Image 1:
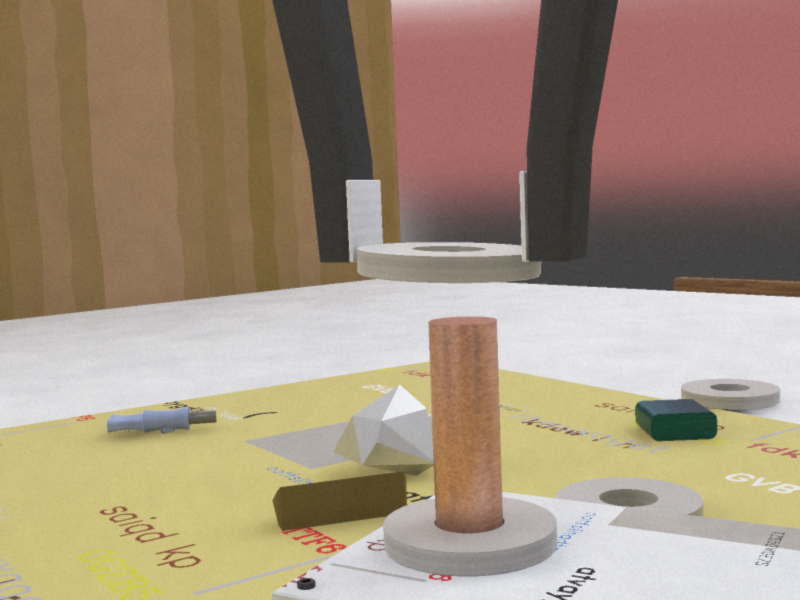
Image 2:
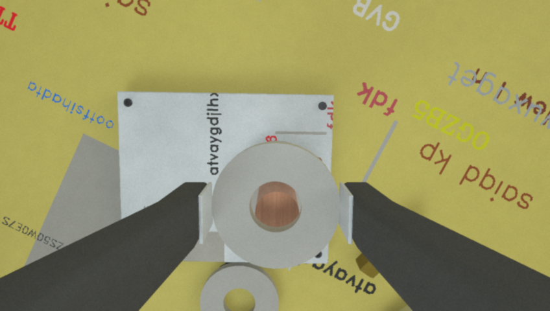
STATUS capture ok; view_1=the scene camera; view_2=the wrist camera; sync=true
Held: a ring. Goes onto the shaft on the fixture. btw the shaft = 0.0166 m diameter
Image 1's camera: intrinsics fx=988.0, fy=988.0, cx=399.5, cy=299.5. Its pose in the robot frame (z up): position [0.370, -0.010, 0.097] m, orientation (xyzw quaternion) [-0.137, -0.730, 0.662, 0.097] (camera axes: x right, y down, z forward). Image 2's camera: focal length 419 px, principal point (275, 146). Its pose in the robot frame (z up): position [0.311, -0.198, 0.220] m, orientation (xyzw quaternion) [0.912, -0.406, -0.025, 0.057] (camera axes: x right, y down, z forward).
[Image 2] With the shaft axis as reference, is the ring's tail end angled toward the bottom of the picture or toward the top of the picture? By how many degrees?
0°

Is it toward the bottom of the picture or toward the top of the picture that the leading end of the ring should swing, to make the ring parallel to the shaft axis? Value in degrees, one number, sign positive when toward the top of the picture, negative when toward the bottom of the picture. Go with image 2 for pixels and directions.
0

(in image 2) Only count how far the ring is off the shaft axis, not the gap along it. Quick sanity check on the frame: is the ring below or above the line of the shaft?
Above

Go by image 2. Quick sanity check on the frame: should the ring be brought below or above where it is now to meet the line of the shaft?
Below

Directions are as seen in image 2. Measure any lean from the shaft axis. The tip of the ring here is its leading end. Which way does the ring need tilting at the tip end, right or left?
Left

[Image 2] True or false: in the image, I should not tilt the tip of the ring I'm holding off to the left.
False
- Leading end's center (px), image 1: (448, 273)
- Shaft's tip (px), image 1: (462, 320)
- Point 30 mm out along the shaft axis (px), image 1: (458, 195)
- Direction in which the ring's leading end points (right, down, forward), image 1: [-0.01, 0.99, 0.13]
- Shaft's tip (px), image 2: (277, 213)
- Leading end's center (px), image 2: (276, 202)
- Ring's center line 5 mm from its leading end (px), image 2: (275, 206)
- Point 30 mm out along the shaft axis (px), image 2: (277, 241)
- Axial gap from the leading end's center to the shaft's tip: 12 mm
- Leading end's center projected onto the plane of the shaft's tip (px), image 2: (276, 194)
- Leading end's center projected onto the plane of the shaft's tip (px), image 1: (450, 324)

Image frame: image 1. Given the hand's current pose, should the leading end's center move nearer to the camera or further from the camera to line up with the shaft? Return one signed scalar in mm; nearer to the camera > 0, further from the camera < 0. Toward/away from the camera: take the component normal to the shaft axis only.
-7

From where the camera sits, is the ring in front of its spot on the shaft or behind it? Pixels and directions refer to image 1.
in front

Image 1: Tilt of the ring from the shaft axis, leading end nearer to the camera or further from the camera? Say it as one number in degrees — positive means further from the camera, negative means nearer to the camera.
1

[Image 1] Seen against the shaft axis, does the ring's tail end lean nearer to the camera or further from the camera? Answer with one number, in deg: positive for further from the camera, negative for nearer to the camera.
-1
